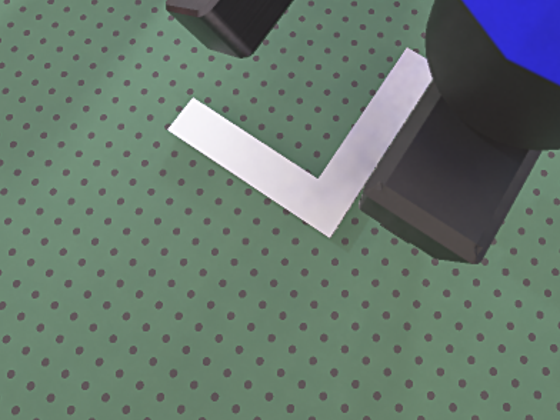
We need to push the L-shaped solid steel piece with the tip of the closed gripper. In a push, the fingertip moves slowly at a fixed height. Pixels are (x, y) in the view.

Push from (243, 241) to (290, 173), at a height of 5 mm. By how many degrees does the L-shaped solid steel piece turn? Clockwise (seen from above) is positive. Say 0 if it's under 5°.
0
